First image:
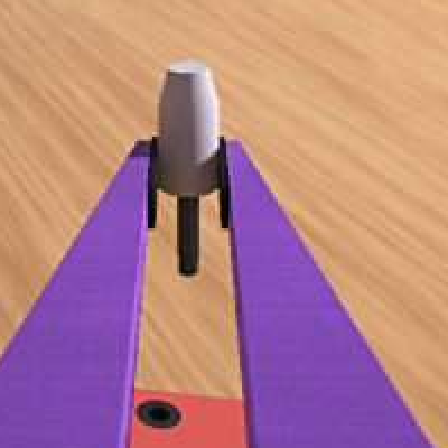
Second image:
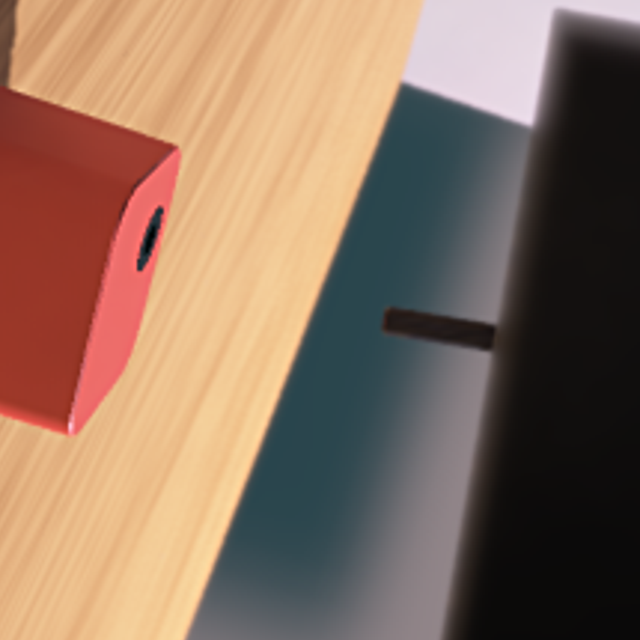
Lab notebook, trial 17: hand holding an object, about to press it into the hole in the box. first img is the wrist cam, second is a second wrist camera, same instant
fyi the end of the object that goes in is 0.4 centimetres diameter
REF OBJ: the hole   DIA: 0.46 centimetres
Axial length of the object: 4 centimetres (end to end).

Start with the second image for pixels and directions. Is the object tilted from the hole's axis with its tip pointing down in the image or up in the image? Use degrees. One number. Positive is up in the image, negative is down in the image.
-8.7
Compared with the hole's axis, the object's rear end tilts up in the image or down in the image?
up
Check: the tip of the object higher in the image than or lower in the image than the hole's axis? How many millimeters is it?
lower, 0.6 mm
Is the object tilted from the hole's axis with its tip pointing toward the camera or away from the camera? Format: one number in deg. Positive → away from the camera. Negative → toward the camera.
3.0
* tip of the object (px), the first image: (188, 273)
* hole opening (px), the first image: (158, 414)
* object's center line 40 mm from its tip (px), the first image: (188, 69)
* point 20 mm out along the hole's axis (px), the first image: (174, 329)
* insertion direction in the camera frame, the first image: [-0.16, 0.92, 0.37]
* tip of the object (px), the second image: (383, 319)
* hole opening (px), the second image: (150, 238)
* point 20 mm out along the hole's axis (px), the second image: (296, 286)
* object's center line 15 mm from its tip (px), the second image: (493, 338)
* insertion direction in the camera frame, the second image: [-0.94, -0.31, -0.11]
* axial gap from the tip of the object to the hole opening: 32.2 mm
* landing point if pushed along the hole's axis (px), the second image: (149, 243)
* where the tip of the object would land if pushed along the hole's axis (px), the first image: (162, 413)
